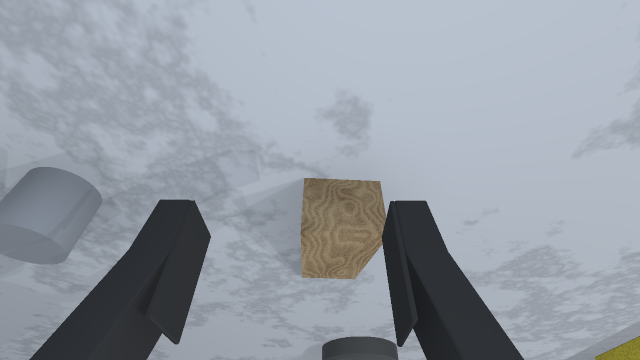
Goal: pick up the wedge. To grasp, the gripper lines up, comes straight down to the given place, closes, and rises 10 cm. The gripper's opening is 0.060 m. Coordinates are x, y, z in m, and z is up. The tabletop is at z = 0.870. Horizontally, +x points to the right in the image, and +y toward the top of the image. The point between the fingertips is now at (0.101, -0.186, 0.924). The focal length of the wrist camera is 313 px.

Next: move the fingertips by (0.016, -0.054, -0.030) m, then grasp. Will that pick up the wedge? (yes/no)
yes

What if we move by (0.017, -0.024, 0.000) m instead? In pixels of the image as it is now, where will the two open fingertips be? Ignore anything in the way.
(263, 256) and (419, 257)
